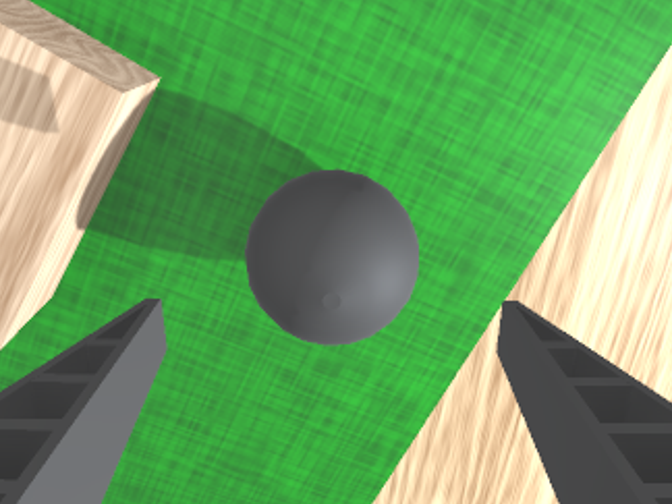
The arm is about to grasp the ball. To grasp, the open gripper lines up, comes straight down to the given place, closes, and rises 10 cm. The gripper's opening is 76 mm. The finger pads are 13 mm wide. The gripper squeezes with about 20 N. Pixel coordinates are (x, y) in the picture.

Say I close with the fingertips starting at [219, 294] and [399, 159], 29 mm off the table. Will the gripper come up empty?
No
